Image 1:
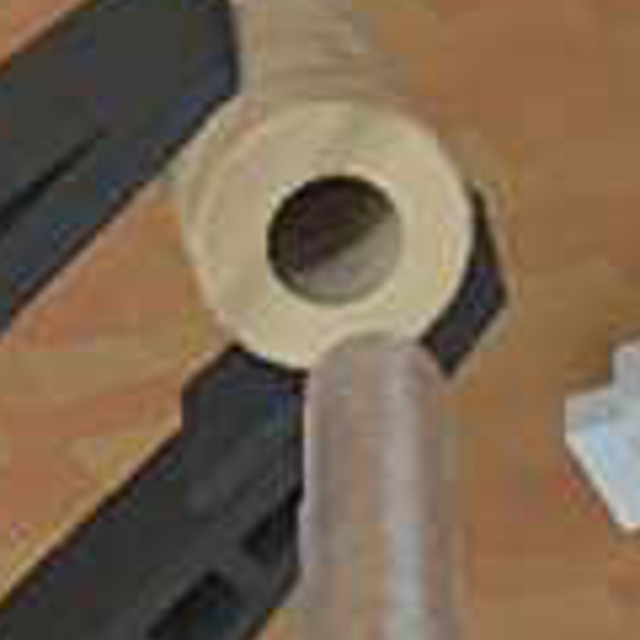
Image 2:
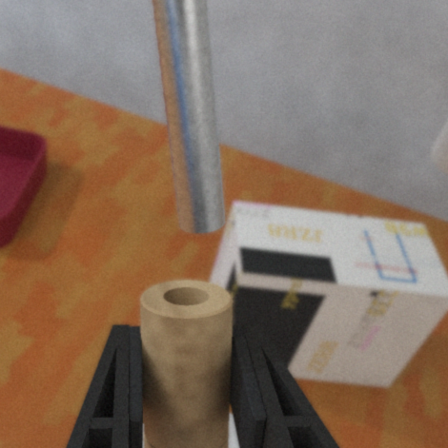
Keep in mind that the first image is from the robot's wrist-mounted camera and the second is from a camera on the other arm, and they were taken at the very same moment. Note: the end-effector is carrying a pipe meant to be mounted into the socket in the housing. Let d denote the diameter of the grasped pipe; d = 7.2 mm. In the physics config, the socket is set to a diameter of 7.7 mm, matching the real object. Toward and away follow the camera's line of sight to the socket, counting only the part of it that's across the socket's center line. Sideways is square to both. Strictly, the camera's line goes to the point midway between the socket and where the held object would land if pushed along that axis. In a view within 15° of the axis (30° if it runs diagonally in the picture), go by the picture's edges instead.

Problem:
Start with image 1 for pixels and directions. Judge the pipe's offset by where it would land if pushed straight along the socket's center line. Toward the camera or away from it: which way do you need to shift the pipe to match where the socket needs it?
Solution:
Toward

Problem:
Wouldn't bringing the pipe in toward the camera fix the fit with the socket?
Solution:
Yes

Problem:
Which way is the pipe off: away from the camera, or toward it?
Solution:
away

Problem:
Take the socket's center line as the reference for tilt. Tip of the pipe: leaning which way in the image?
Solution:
Right

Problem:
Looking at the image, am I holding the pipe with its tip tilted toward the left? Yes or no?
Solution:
No

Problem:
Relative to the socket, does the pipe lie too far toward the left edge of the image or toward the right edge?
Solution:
It lies too far toward the left edge.

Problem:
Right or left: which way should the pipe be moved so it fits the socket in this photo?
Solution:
right

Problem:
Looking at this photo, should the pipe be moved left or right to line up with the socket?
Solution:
It should be moved right.
